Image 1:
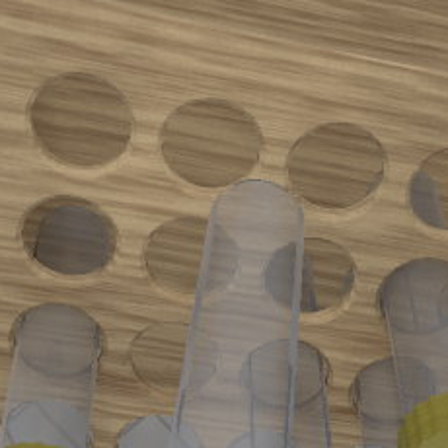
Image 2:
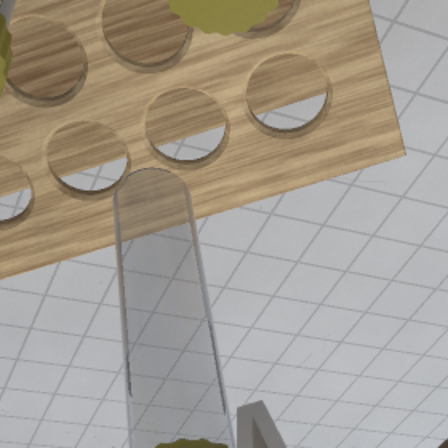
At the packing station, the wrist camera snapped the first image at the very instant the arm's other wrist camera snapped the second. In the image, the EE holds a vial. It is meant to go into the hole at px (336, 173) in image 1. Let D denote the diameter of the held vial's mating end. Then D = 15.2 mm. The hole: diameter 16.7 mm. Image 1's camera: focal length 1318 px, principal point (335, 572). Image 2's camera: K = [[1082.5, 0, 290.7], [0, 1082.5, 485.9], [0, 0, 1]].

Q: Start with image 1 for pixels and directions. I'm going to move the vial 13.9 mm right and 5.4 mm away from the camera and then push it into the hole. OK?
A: No. Swing the vial's back end 5° right, pivoting on its leading end. Then make that move, and slide it straight in.
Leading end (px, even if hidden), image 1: (257, 221)
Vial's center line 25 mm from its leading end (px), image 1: (247, 304)
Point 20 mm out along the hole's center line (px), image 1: (345, 231)
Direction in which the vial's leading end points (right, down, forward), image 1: [0.01, -0.68, 0.74]
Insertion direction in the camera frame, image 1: [-0.07, -0.69, 0.72]
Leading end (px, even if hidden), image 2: (152, 202)
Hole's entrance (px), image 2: (86, 161)
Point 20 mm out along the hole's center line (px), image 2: (79, 209)
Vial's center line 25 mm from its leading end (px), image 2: (160, 270)
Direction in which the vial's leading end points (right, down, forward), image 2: [-0.15, -0.67, 0.73]
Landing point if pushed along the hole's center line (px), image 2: (154, 144)
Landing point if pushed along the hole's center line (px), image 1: (253, 152)
